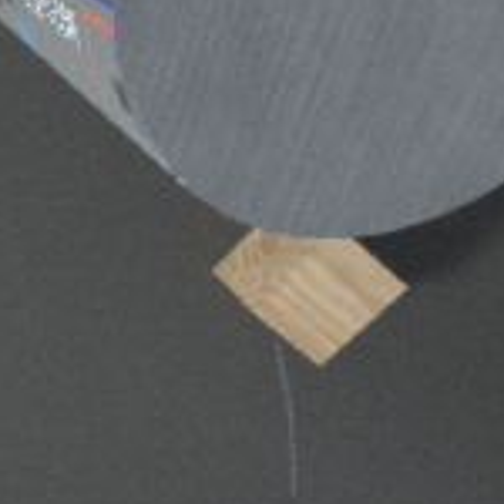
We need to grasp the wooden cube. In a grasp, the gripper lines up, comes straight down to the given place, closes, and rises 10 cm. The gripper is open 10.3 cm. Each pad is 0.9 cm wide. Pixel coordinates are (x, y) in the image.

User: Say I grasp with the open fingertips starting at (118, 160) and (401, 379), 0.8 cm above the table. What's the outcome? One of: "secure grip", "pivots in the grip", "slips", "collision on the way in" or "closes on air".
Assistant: secure grip
